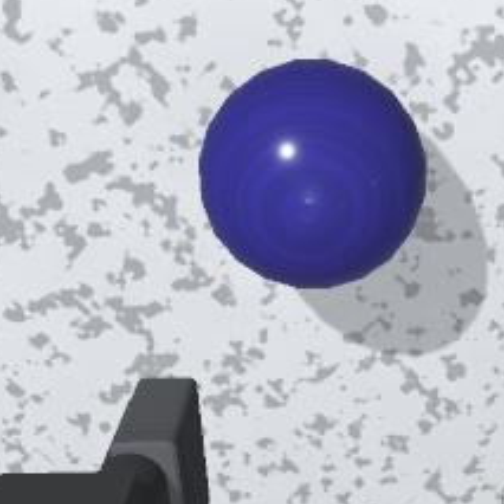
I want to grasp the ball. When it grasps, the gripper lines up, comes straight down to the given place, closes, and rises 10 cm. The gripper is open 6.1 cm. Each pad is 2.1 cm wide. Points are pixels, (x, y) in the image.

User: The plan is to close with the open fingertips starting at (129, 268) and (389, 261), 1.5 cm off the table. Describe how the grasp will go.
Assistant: A finger hits the ball on the way in.
